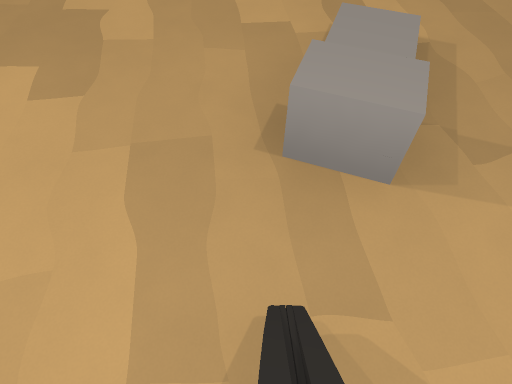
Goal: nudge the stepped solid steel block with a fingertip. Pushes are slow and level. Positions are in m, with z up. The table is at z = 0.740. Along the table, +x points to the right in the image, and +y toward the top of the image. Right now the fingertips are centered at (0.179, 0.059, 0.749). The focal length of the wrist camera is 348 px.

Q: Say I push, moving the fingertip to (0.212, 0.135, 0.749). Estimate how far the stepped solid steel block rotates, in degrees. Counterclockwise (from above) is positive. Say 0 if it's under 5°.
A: 0
